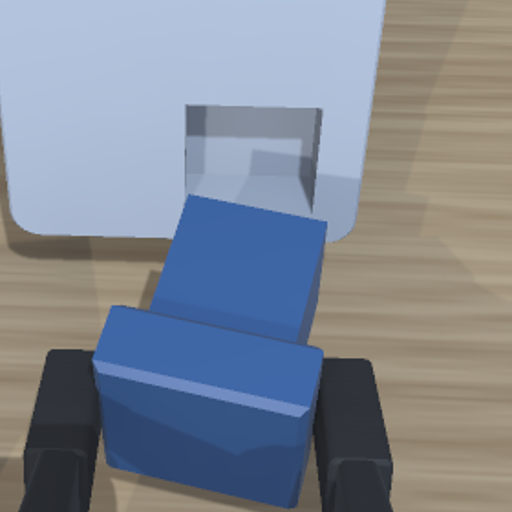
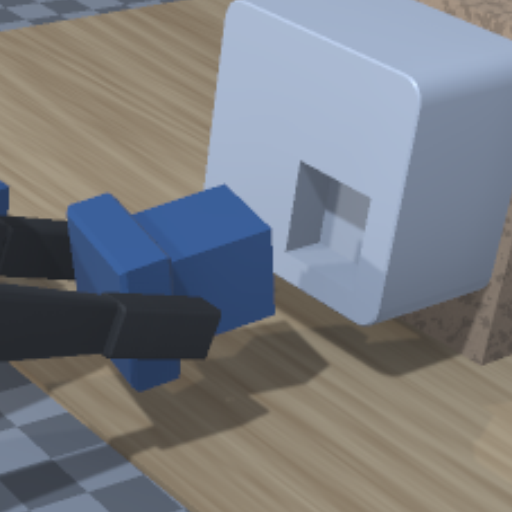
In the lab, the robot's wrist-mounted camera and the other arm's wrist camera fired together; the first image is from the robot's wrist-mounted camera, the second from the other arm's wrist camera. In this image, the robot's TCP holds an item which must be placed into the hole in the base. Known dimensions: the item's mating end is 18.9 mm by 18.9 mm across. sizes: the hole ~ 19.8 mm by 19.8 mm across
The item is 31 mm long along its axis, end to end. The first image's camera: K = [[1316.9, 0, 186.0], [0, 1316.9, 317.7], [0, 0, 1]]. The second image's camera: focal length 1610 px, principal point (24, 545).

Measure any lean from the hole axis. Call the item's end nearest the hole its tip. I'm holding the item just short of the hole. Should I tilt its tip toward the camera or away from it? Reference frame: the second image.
Away from the camera.

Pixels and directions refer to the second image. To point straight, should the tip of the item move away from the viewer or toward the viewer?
away

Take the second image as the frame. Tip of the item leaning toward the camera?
Yes

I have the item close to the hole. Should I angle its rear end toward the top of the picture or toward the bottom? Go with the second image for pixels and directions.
Top
